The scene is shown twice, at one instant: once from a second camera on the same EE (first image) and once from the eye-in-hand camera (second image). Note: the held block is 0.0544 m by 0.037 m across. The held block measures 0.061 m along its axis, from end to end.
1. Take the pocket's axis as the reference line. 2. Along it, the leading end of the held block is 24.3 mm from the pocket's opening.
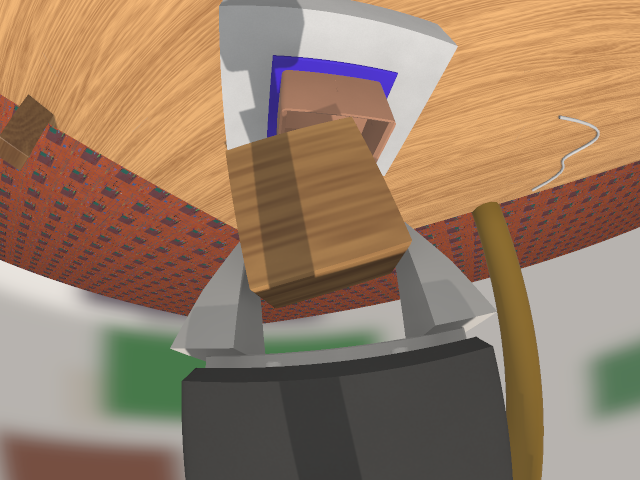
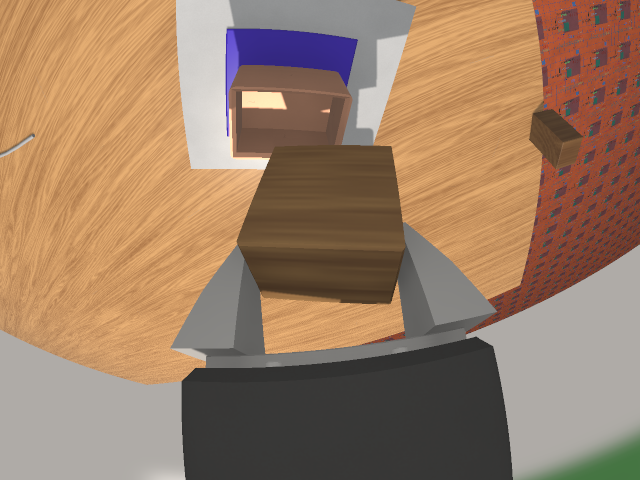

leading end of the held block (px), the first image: (293, 157)
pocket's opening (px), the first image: (333, 143)
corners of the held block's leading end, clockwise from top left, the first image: (228, 149), (348, 117), (346, 165), (249, 192)
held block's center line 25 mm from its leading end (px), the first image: (308, 201)
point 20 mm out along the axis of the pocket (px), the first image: (336, 170)
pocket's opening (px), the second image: (287, 127)
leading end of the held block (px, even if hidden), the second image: (334, 175)
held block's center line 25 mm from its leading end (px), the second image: (330, 209)
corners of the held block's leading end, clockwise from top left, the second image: (277, 147), (389, 146), (384, 202), (288, 200)
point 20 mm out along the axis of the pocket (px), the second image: (288, 147)
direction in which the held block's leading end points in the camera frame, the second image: [0.11, -0.77, 0.63]
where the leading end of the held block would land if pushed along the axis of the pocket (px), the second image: (327, 149)
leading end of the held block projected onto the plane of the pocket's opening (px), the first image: (293, 123)
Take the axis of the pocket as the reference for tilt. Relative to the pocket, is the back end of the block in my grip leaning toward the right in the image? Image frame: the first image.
Yes
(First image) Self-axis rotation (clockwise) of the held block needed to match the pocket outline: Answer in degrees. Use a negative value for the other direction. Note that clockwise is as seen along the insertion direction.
14
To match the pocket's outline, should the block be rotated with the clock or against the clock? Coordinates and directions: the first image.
with
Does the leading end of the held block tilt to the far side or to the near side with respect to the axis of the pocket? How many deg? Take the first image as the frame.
3° to the near side
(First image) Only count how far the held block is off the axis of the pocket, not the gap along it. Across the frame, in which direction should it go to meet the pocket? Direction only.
right
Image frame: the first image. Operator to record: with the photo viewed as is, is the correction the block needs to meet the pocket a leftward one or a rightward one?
Rightward
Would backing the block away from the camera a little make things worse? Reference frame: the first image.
No
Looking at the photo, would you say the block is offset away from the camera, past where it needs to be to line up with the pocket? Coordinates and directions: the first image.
No
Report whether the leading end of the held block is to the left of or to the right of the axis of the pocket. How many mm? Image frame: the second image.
19.7 mm right
